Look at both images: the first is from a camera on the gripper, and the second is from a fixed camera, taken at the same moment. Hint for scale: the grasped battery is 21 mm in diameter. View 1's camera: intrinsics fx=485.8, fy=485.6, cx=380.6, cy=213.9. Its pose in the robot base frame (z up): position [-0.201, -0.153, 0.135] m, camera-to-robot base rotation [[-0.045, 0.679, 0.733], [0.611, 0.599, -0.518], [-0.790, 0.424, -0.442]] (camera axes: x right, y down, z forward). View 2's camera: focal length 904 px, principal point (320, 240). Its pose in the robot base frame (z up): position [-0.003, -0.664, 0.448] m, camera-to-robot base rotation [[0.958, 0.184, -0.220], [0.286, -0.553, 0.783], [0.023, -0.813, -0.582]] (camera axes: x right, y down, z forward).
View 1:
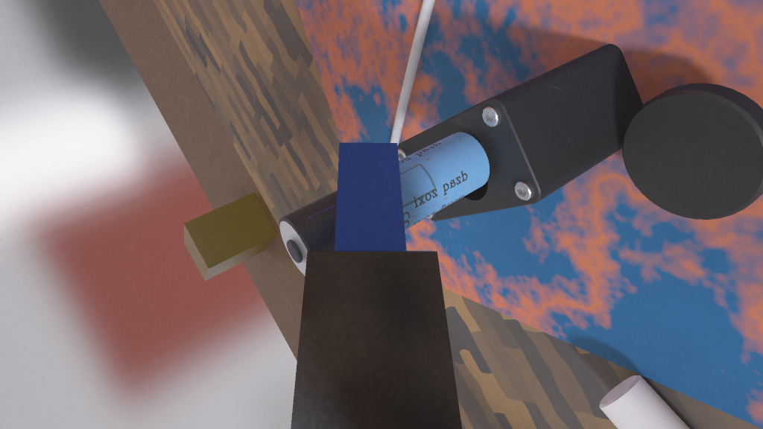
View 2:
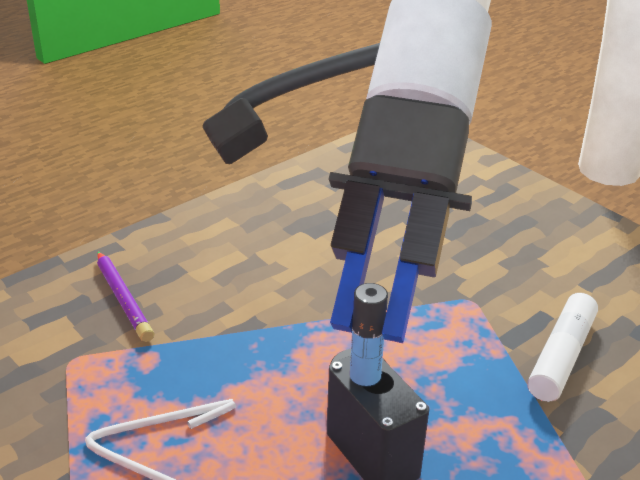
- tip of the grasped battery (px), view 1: (468, 159)
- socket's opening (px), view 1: (465, 173)
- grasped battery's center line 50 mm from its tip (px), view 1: (352, 220)
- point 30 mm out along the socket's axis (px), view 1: (403, 207)
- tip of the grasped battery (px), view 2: (365, 374)
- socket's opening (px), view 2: (377, 382)
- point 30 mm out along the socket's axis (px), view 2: (380, 348)
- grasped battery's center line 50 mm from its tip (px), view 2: (369, 317)
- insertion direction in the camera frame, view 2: [-0.02, 0.81, 0.58]
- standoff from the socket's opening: 2 mm
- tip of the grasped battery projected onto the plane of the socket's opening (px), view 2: (365, 377)
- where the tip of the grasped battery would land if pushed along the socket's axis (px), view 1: (472, 157)

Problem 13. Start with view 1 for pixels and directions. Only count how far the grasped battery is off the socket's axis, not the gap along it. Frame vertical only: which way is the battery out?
Toward the top

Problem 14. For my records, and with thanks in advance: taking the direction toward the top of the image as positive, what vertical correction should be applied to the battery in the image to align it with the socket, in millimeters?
-4 mm

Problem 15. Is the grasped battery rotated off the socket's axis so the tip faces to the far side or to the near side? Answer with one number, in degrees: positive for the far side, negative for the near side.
0

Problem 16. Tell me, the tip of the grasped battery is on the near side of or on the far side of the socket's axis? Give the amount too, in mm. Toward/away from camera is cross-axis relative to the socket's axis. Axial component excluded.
near side, 8 mm

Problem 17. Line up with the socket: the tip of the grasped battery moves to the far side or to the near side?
far side
